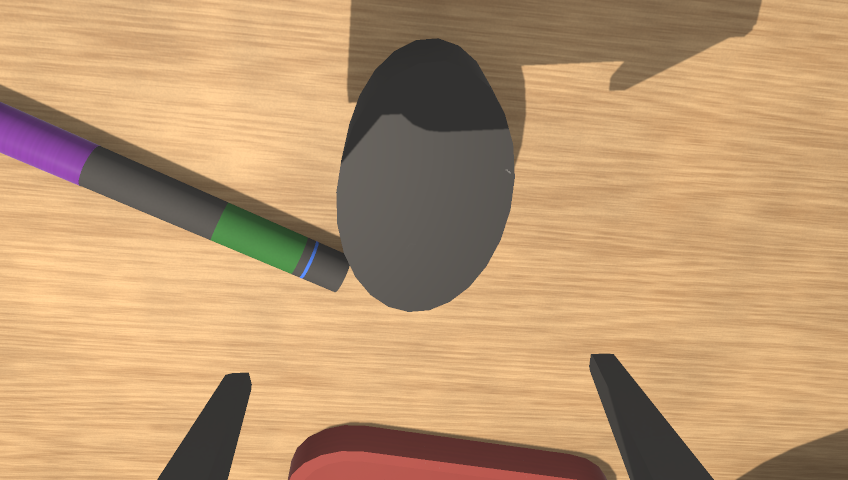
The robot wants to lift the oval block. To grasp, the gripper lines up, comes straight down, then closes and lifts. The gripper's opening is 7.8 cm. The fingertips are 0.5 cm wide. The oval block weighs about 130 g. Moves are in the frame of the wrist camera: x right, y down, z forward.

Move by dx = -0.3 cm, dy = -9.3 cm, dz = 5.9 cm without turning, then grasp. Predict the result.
It slips out as the fingers close.

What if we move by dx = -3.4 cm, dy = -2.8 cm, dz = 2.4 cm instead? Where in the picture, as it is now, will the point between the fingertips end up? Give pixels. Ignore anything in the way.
(294, 245)

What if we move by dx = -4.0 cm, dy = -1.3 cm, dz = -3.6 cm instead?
(180, 340)

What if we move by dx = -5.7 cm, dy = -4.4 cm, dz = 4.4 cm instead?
(235, 192)

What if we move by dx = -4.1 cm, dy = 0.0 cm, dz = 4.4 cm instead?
(286, 337)

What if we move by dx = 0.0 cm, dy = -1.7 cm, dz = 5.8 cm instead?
(421, 279)

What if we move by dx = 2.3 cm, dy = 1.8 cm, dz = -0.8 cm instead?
(525, 462)

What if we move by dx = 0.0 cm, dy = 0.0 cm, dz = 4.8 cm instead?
(421, 335)

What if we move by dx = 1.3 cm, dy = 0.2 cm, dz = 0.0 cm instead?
(477, 378)
